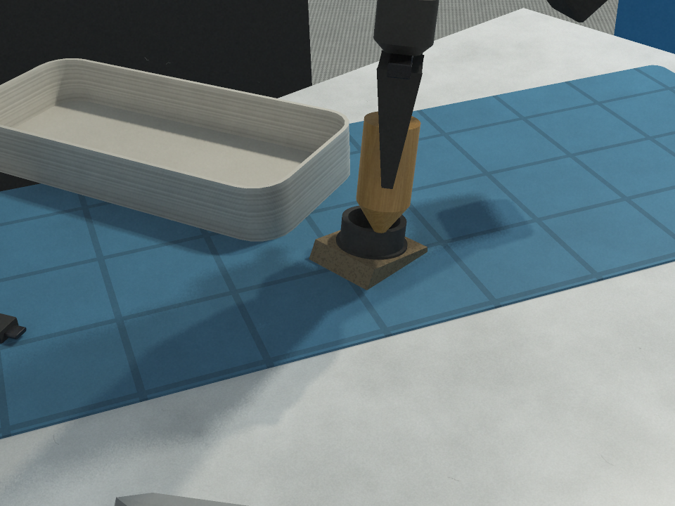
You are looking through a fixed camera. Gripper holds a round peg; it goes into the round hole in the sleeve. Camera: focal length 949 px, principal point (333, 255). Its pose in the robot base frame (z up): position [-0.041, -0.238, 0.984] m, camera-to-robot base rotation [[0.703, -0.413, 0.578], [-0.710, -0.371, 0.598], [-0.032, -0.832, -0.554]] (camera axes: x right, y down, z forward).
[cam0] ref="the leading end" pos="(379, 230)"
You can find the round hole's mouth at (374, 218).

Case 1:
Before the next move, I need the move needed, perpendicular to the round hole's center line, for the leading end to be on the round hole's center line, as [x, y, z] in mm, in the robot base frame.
[11.0, 13.6, -1.8]
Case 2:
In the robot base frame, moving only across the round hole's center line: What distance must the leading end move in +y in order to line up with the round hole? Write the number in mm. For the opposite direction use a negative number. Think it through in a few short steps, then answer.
Move right ≈ -3.4 mm, along [0.63, -0.77, -0.10]
Move away from the camera ≈ 17.2 mm, along [0.76, 0.64, -0.12]
y: -3.4 × -0.77 + 17.2 × 0.64 = 13.6 mm
Answer: 13.6
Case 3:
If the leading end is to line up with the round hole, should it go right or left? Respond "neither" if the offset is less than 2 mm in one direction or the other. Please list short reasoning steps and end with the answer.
Leading end at (379, 230), round hole at (374, 218)
Gap along the axis ≈ 1.7 mm
Pushed straight in, it lands at (379, 233)
Its miss has a component of 6.7 px right
Scale that way ≈ 1.96 px/mm
Offset = 6.7 / 1.96 = 3.4 mm
Answer: left
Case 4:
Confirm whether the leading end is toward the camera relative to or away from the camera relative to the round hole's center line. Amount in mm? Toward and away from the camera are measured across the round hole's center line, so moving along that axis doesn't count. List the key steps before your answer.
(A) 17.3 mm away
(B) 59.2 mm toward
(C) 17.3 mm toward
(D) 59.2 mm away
Leading end at (379, 230), round hole at (374, 218)
Gap along the axis ≈ 1.7 mm
Pushed straight in, it lands at (379, 233)
Its miss has a component of 14.2 px toward the camera
Scale that way ≈ 0.82 px/mm
Offset = 14.2 / 0.82 = 17.3 mm
Answer: C
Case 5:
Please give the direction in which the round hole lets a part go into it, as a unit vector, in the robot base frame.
[-0.16, 0.00, -0.99]
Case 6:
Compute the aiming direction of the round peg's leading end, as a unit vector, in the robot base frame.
[-0.16, 0.00, -0.99]
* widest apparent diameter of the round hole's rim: 53 px
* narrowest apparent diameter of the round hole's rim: 22 px
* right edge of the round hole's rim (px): (400, 221)
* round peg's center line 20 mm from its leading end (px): (383, 193)
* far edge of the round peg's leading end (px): (380, 227)
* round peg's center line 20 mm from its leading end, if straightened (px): (383, 193)
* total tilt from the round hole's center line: 0°
